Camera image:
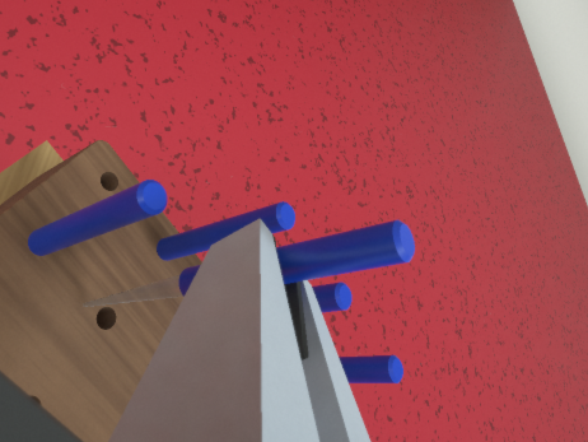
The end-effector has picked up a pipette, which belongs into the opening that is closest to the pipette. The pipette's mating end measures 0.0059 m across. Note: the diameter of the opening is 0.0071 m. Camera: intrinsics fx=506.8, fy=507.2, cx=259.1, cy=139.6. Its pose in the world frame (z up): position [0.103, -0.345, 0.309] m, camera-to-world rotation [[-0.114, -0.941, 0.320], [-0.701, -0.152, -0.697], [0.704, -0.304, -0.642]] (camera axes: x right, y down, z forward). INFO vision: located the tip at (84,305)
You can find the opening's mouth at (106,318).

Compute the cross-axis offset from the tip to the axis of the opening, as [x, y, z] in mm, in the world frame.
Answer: [-4.6, -7.6, 0.0]
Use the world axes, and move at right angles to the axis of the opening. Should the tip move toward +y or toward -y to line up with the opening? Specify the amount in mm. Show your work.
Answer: Move toward the bottom of the picture ≈ 5.1 mm, along [-1.00, -0.07, 0.00]
Move further from the camera ≈ 7.2 mm, along [0.07, -1.00, 0.00]
y: 5.1 × -0.07 + 7.2 × -1.0 = -7.6 mm
Answer: 7.6 mm -y
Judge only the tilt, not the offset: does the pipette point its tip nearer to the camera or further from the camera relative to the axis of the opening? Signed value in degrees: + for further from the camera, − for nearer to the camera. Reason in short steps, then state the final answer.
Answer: Tip at (84,305)
50 mm back along its center line: (195,282)
If it were straight, that would be at (180,286)
The difference has a component of 16.5 px further from the camera
At about 3.13 px/mm, that's 16.5 / 3.13 = 5.3 mm
Its back end leans asin(5.3 / 50) = 6° that way, so its tip points nearer to the camera
Answer: -6
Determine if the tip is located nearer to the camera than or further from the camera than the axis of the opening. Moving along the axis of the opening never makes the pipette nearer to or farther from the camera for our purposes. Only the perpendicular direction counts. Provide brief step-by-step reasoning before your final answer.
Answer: Tip at (84,305), opening at (106,318)
Gap along the axis ≈ 0.2 mm
Pushed straight in, it lands at (84,305)
Its miss has a component of 21.2 px nearer to the camera
Scale that way ≈ 2.93 px/mm
Offset = 21.2 / 2.93 = 7.2 mm
Answer: Nearer
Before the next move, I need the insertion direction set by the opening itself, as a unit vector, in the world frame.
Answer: [0.00, 0.00, -1.00]
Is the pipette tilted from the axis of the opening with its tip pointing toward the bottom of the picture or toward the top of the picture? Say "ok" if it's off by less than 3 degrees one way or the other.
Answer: ok
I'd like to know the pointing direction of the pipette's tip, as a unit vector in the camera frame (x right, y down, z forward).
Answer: [-0.77, 0.30, 0.56]
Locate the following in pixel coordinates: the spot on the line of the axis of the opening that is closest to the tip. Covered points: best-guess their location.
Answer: (106,318)
